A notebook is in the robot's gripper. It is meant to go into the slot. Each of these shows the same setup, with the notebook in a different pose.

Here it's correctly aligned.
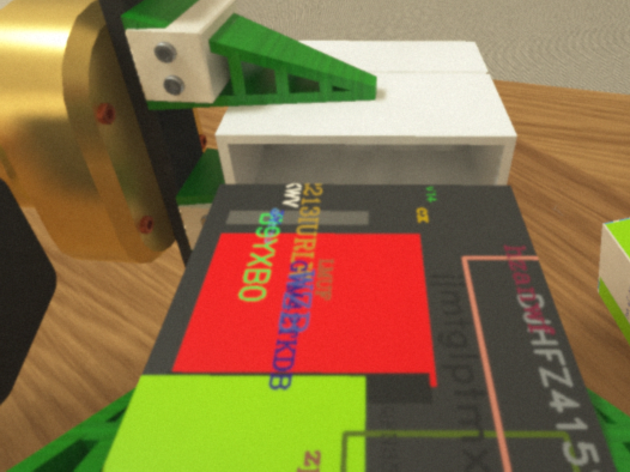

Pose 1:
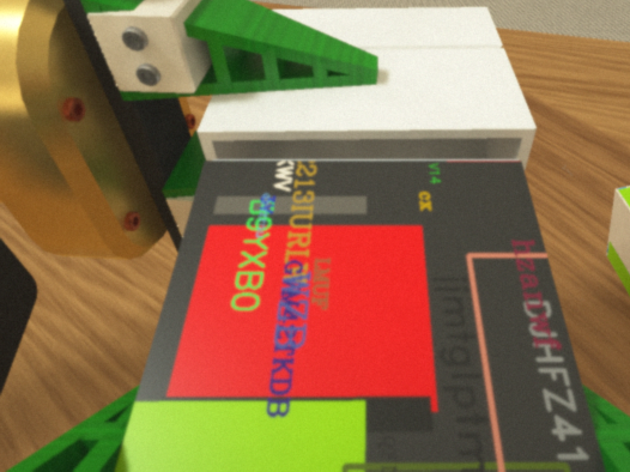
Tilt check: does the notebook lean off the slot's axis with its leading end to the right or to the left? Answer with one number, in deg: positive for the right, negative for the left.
0

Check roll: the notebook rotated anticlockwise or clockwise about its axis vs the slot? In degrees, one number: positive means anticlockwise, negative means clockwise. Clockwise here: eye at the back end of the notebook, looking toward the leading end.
-1

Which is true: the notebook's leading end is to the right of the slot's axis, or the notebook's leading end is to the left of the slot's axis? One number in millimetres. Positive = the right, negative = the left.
-0.8

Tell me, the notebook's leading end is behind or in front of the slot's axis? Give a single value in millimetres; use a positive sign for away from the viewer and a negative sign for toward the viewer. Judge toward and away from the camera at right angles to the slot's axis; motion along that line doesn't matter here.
-2.5
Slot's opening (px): (367, 179)
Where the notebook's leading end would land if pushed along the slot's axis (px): (364, 171)

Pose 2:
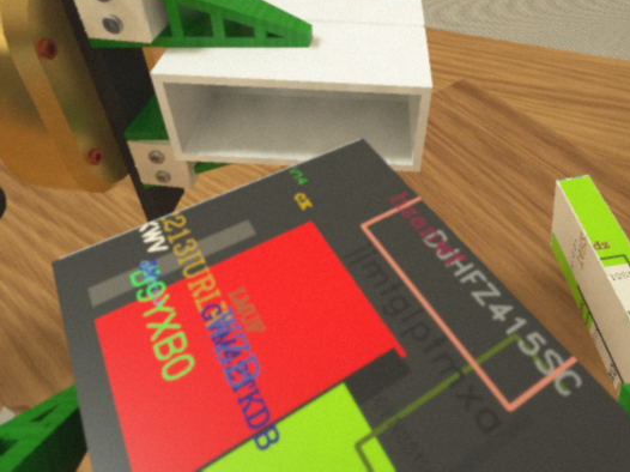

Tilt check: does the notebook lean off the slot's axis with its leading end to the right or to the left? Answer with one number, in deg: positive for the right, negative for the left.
-33

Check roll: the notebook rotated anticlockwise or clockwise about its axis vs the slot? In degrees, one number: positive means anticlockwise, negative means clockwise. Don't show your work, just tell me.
2

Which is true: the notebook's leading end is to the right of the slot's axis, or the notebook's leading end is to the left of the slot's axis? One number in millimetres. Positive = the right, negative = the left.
-7.3
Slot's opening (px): (295, 126)
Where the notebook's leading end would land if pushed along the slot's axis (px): (266, 122)

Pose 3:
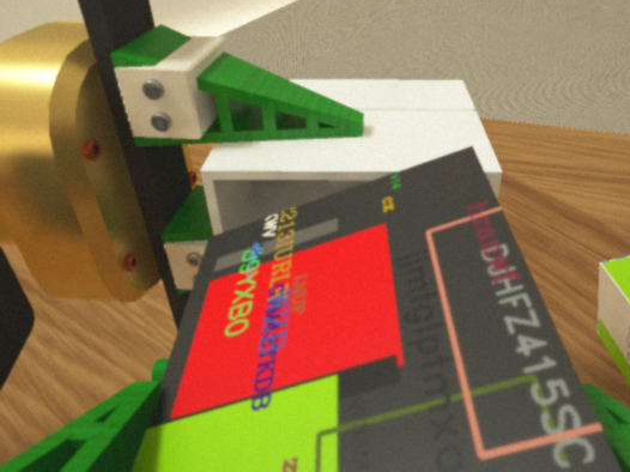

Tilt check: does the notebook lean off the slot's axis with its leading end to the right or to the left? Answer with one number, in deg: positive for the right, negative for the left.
-4

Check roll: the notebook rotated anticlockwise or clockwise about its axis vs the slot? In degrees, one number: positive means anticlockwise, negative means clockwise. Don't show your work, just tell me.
21

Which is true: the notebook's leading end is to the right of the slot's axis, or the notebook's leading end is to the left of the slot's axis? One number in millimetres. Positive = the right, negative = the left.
0.1

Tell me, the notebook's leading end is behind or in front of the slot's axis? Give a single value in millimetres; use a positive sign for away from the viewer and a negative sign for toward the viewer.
-3.9
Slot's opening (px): (352, 220)
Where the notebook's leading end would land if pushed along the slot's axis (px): (353, 206)

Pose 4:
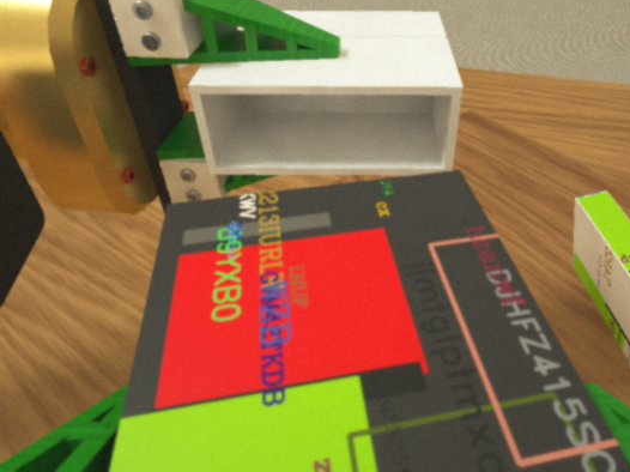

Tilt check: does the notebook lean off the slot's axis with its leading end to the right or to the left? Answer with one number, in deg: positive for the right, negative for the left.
-11

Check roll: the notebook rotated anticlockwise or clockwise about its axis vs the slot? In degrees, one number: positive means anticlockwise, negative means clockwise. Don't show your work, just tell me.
0

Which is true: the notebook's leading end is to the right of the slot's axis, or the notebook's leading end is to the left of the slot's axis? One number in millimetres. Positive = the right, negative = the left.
1.3

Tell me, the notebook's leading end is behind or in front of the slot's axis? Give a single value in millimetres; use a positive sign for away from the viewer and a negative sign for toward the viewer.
3.7
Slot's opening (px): (328, 133)
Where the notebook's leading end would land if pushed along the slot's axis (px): (331, 145)

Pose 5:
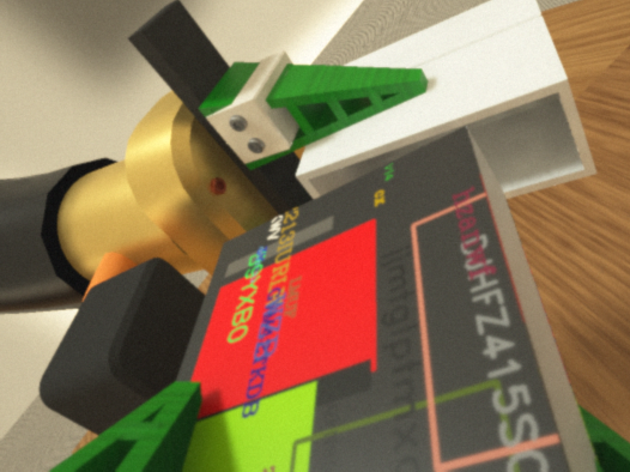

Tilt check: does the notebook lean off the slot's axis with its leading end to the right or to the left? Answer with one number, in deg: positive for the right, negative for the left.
-6

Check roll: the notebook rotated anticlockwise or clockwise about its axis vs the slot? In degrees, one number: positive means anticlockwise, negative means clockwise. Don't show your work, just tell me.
3

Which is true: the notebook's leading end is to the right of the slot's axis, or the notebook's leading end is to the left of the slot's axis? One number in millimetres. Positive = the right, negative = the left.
-17.8

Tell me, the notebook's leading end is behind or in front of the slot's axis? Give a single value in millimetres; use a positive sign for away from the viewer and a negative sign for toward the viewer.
-0.1
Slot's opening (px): (439, 174)
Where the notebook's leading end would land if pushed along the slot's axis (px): (367, 168)

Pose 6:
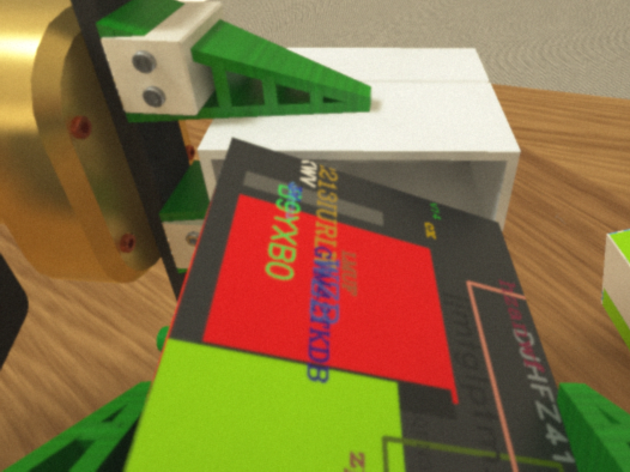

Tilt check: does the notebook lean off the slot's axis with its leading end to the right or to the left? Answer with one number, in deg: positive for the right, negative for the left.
-3

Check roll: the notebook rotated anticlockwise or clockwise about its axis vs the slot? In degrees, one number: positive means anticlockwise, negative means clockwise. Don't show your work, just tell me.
-24

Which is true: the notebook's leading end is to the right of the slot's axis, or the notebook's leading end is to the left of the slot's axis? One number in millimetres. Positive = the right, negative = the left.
-0.4

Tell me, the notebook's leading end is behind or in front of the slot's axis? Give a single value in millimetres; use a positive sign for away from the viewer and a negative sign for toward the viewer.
-0.2
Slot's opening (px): (359, 201)
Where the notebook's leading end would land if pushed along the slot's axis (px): (357, 200)

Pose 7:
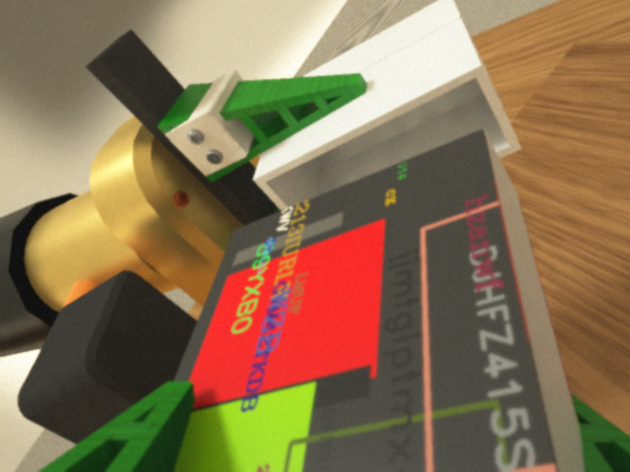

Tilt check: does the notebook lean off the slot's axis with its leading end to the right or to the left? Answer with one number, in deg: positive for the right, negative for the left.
4

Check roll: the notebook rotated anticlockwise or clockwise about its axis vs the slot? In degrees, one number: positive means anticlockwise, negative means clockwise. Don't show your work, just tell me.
0

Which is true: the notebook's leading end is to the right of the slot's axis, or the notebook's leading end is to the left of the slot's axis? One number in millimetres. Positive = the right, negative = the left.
-3.7

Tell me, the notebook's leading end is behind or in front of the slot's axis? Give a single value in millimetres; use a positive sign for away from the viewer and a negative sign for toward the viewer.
-6.1
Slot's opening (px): (384, 164)
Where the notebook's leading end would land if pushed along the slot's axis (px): (370, 146)
